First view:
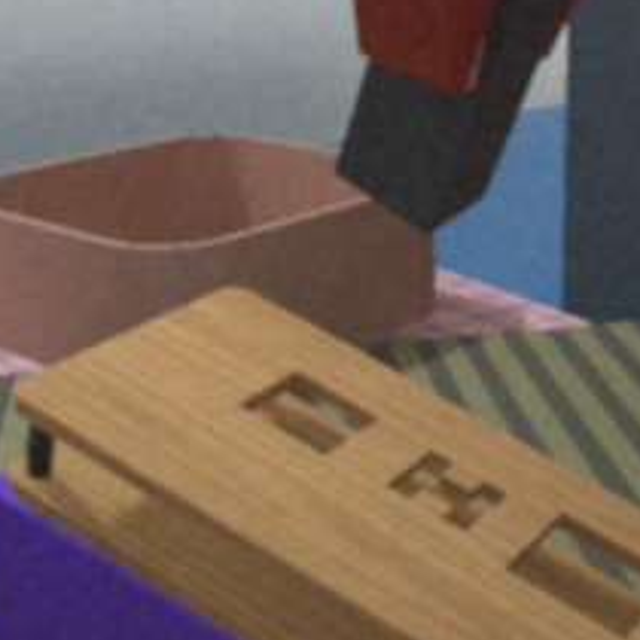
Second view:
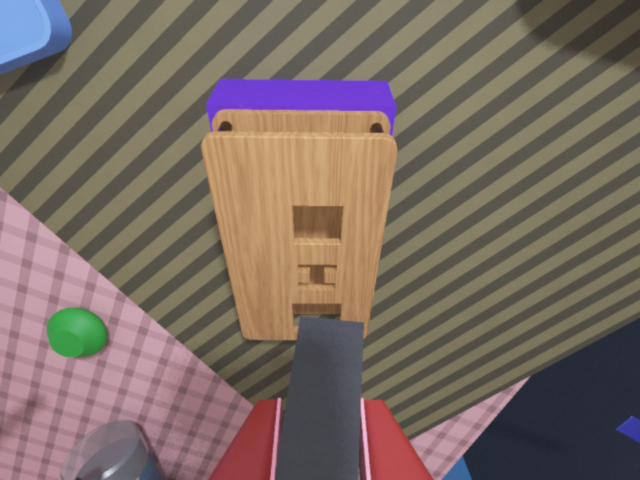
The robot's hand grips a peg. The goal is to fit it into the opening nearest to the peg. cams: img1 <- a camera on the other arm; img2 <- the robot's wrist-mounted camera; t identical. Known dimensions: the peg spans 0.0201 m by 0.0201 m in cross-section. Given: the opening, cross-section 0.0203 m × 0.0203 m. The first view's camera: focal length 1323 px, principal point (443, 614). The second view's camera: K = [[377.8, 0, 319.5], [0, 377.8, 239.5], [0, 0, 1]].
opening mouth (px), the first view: (311, 411)
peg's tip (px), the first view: (410, 185)
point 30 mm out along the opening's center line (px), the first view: (345, 275)
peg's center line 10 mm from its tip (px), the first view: (428, 136)
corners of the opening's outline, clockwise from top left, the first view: (239, 405), (299, 371), (380, 417), (324, 454)
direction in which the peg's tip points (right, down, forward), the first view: [-0.32, 0.61, 0.73]
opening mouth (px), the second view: (317, 226)
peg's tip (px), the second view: (331, 333)
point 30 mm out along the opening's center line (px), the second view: (316, 279)
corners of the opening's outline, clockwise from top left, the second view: (292, 206), (342, 207), (340, 244), (294, 243)
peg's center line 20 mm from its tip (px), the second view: (325, 395)
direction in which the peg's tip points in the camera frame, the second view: [0.11, -0.76, 0.64]
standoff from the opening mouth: 48.9 mm
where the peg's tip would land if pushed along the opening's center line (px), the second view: (329, 236)
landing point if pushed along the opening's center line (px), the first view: (348, 416)
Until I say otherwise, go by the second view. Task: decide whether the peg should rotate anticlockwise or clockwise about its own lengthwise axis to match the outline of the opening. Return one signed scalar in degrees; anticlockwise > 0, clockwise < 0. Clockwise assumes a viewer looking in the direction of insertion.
-1
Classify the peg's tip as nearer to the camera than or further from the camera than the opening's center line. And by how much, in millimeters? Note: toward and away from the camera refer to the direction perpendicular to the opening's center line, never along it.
5.8 mm further
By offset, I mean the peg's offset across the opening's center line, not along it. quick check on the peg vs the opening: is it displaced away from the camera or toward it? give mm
away from the camera, 5.8 mm
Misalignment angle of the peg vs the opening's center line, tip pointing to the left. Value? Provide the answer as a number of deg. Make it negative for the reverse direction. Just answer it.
-6
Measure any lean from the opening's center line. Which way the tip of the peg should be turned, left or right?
It should be turned to the left.
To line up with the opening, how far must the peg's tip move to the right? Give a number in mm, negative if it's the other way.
-4.9
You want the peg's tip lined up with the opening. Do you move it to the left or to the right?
left
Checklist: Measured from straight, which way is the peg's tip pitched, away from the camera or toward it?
The tip is pitched 7° toward the camera.
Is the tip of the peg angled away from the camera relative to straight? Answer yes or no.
no
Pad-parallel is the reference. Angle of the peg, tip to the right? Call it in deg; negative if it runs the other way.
6
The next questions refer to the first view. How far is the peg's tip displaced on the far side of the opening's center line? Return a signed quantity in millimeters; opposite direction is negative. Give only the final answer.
2.0
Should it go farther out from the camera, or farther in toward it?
Farther in toward the camera, 2.0 mm.
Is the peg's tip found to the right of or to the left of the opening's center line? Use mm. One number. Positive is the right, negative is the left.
7.3
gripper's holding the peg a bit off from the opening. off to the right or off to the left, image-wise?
to the right
